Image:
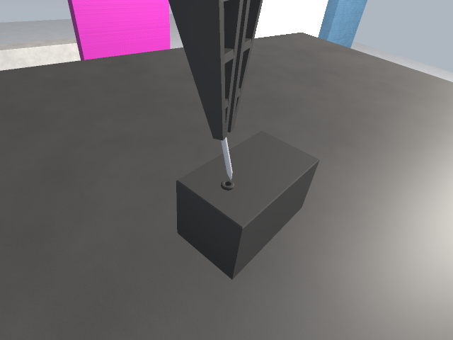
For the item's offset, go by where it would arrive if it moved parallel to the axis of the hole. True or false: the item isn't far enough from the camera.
True

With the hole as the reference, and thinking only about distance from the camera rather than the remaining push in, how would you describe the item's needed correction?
Further from the camera

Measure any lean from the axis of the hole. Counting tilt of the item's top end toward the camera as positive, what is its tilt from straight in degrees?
-13°

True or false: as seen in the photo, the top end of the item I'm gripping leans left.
True

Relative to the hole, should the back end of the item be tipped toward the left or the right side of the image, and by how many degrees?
Toward the right side, 16 degrees

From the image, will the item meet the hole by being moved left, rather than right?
Yes
